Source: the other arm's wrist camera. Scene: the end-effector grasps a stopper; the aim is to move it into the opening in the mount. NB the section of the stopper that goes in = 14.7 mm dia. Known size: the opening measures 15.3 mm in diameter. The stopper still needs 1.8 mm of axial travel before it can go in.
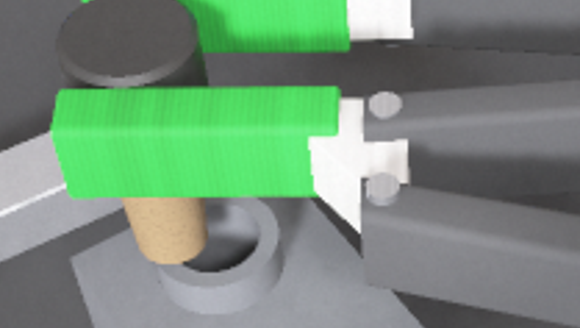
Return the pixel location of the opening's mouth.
(215, 237)

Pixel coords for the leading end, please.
(172, 237)

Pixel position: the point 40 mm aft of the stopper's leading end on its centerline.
(132, 58)

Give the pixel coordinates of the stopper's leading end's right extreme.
(207, 229)

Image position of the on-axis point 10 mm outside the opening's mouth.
(205, 197)

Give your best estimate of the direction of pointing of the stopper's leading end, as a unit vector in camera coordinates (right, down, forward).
[0.01, 0.59, 0.81]

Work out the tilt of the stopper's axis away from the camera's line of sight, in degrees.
42 degrees

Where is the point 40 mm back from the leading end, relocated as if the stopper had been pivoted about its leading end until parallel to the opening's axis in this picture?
(125, 57)

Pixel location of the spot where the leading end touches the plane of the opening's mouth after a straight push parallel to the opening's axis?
(174, 244)

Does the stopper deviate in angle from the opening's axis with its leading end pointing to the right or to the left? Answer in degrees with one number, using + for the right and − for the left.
-1

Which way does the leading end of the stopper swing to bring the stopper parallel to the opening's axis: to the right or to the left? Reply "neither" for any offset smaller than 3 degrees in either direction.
neither

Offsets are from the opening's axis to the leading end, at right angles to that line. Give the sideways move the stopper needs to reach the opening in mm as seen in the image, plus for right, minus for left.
+6.8 mm

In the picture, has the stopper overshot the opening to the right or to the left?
It has overshot to the left.
